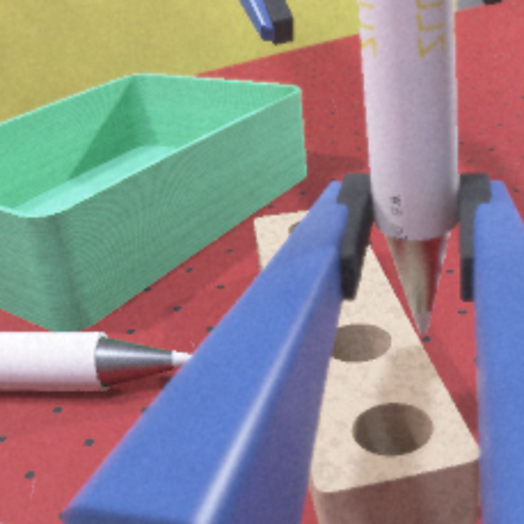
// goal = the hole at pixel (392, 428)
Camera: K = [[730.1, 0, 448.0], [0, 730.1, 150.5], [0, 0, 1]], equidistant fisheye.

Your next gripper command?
Swing the grasped object's top 3° farther from the camera, pivoting on its bottom. Move the grasped object 8 mm left and 14 mm closer to the camera. Then push it straight in.
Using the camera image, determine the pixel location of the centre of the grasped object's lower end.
(423, 332)
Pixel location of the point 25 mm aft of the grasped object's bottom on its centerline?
(417, 236)
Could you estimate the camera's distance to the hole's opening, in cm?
16.4 cm
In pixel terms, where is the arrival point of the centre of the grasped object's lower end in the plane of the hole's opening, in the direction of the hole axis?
(424, 387)
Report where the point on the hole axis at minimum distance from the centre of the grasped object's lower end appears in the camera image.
(388, 371)
